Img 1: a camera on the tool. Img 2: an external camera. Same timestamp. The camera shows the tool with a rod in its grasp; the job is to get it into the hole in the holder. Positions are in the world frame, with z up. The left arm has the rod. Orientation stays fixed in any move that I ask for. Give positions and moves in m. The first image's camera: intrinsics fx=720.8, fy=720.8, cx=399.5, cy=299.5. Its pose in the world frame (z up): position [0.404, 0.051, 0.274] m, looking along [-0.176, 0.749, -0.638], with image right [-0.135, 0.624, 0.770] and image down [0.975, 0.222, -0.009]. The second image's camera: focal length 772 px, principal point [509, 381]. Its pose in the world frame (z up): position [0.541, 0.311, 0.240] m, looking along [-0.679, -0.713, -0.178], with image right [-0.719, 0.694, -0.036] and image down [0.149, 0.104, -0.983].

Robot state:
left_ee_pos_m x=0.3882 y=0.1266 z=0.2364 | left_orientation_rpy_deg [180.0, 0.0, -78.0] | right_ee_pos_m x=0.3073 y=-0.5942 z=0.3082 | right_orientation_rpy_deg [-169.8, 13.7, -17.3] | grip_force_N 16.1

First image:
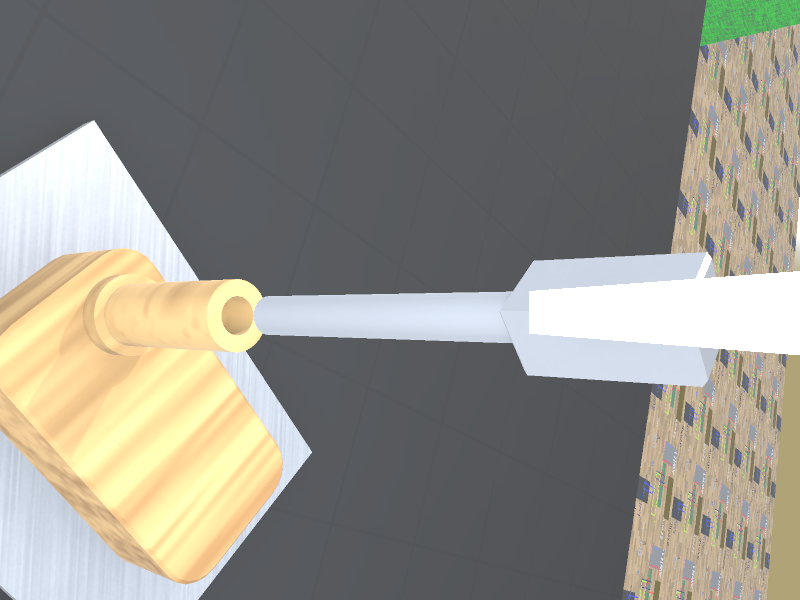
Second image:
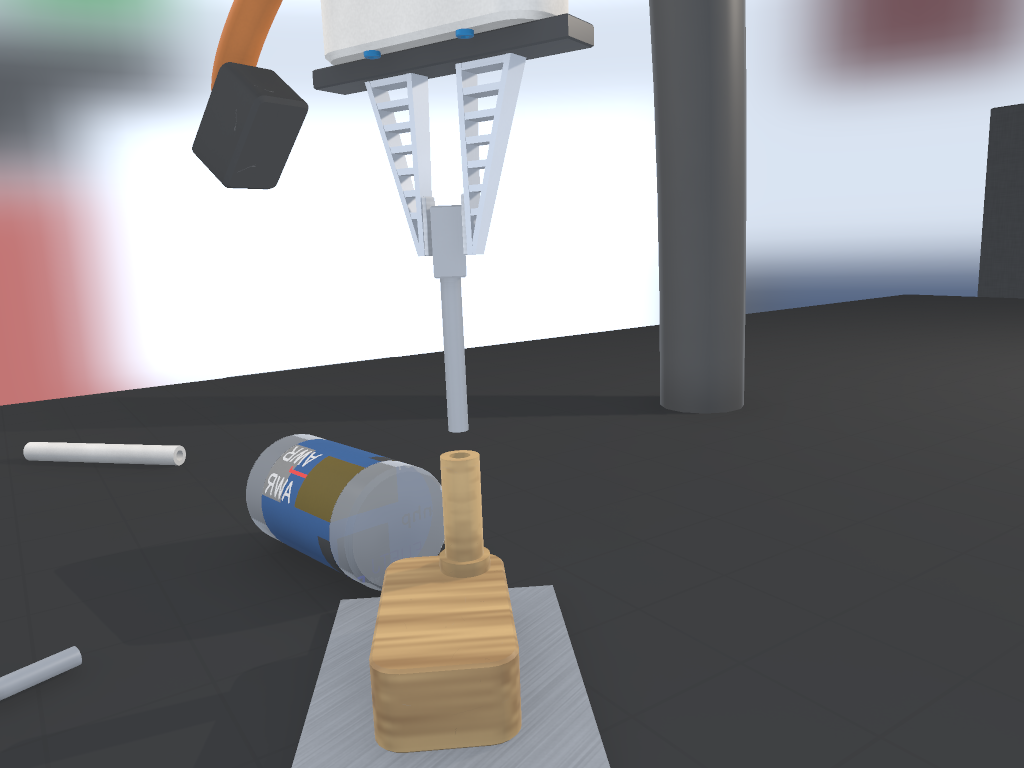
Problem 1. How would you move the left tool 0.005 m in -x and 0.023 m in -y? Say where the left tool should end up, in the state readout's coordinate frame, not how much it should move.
x=0.3832 y=0.1036 z=0.2364
